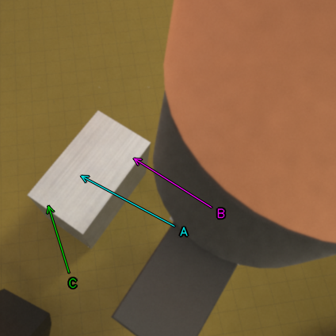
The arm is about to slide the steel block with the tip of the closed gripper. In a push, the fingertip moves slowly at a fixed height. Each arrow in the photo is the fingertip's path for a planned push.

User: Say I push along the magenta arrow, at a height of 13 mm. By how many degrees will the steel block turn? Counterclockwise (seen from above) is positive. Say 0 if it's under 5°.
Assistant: 21
